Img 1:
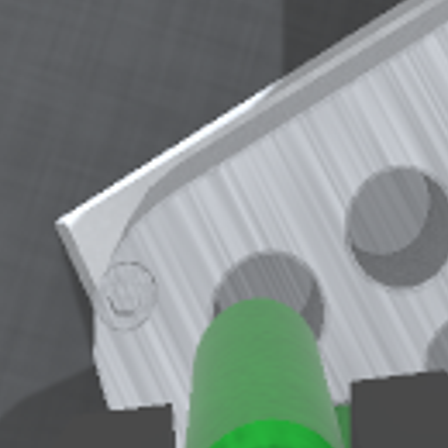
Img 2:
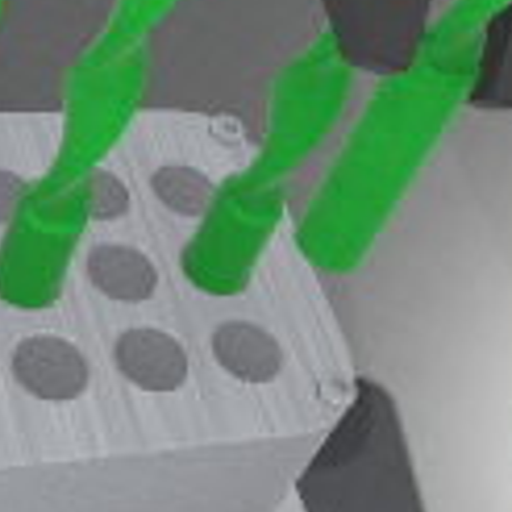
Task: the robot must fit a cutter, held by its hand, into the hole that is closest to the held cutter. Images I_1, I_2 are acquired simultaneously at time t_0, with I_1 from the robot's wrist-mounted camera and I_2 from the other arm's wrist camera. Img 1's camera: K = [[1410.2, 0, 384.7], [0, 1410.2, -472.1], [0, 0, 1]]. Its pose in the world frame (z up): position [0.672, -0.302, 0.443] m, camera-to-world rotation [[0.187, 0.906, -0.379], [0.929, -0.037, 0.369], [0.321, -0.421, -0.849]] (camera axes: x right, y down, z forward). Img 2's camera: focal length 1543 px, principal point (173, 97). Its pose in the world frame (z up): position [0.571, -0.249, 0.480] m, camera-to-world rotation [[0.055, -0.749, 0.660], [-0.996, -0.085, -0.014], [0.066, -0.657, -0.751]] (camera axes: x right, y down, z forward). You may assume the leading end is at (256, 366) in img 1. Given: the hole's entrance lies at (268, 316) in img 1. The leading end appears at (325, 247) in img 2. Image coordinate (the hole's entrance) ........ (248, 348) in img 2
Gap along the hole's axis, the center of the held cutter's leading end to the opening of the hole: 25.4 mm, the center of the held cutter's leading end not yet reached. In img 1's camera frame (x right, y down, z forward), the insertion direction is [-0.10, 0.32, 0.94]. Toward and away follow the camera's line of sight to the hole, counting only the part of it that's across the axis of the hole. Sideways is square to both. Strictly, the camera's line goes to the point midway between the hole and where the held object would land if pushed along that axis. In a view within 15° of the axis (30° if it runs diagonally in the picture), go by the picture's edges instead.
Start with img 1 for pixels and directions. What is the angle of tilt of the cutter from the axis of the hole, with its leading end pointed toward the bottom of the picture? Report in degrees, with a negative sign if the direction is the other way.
0
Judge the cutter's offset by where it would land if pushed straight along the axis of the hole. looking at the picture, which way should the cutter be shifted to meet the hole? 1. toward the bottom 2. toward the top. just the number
1
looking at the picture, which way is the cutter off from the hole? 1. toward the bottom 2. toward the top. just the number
2
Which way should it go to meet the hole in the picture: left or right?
Right
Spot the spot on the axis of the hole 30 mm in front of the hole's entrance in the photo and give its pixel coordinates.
(279, 402)
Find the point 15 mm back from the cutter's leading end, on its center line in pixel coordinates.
(260, 421)
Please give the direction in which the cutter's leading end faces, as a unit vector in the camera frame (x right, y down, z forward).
[-0.10, 0.32, 0.94]
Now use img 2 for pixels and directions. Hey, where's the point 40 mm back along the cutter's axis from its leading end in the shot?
(461, 23)
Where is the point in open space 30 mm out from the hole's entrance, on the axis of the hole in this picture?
(329, 212)
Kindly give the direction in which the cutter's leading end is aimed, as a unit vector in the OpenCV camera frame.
[-0.31, 0.68, 0.66]
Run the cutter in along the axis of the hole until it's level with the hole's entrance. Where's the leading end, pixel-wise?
(257, 360)
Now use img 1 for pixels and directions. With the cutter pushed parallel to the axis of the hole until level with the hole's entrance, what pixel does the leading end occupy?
(251, 301)
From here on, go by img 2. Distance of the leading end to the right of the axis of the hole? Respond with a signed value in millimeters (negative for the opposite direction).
1.9
